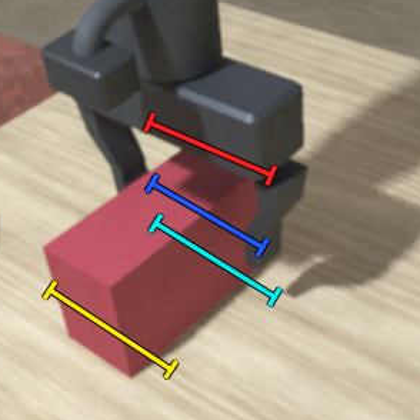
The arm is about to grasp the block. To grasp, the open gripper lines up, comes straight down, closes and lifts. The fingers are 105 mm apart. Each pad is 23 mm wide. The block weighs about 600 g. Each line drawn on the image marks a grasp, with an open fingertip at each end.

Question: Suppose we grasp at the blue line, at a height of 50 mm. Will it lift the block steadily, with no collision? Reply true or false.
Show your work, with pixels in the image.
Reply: Open fingertips: [152, 183] and [262, 247]
Way in: clear.
The fingers overlap it by 29 mm from their tips.
Width at the pads: 58 mm
Once gripped, the pads press on it head-on.
Weight: about 600 g
Center of mass: [171, 247], 30 mm horizontally from the middle of where it's gripped
The pads can hold that.
Answer: true
